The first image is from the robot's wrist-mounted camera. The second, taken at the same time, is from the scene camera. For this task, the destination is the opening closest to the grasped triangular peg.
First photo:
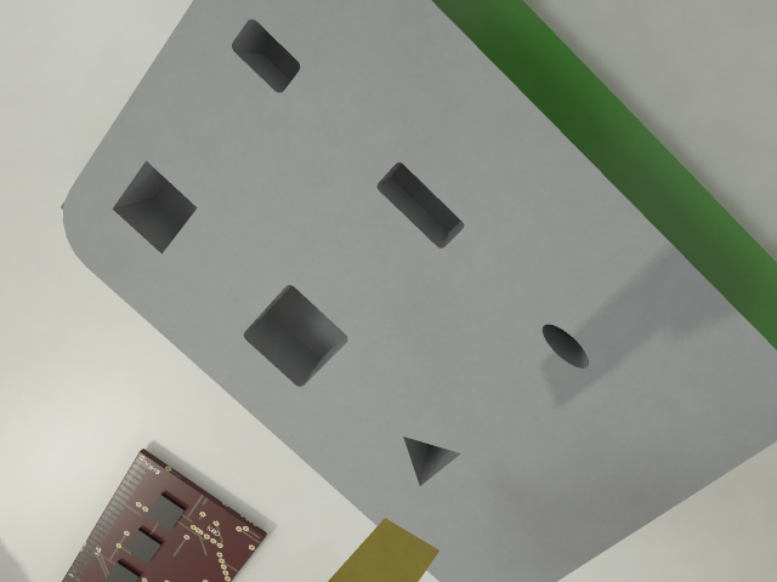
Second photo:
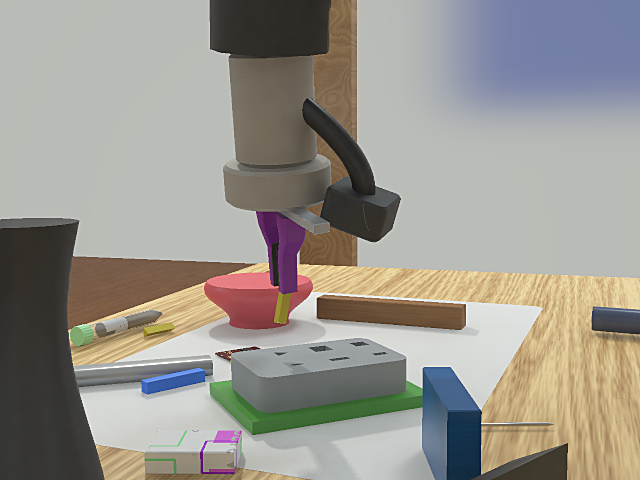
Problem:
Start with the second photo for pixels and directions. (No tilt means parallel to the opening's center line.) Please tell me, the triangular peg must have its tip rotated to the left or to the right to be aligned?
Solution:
To the right.

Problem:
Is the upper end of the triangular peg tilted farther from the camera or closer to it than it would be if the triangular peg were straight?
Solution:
farther

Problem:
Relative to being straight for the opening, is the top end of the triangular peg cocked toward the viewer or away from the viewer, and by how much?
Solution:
Away from the viewer, 15°
